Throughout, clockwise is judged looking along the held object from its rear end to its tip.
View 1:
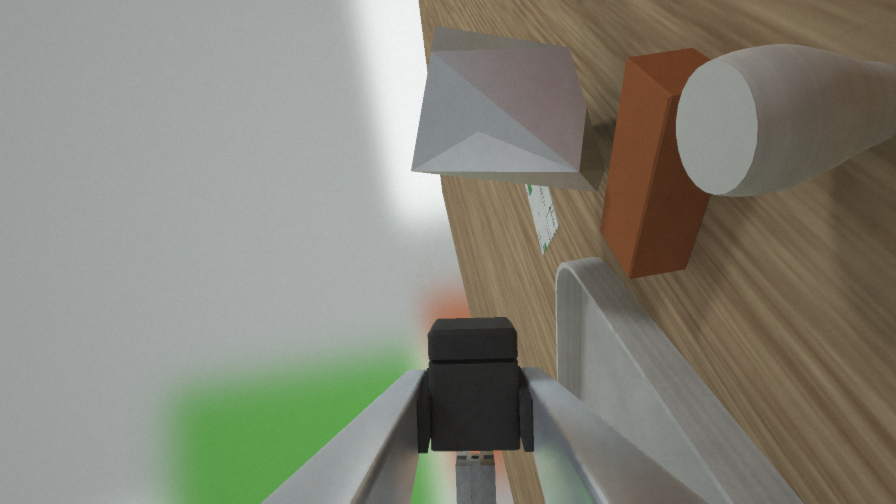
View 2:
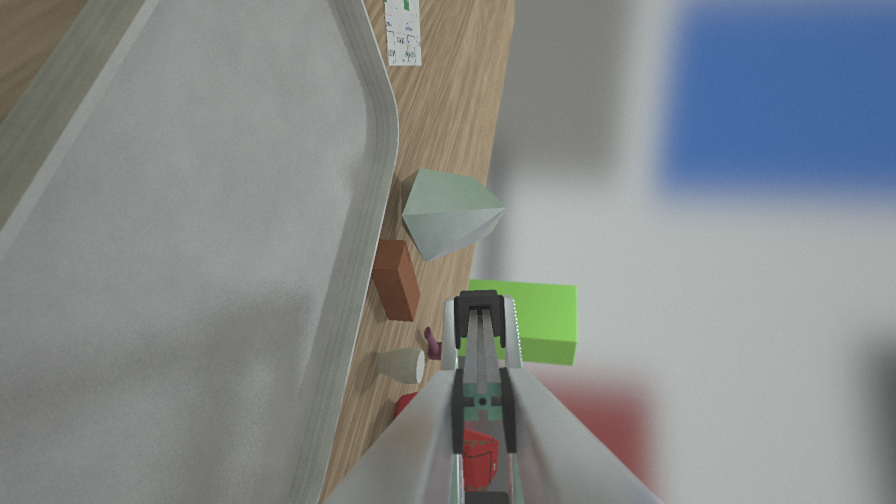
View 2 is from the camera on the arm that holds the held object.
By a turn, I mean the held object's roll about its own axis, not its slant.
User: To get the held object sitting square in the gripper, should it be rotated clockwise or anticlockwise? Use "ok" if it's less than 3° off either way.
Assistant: ok
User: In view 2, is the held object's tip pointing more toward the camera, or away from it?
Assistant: Away
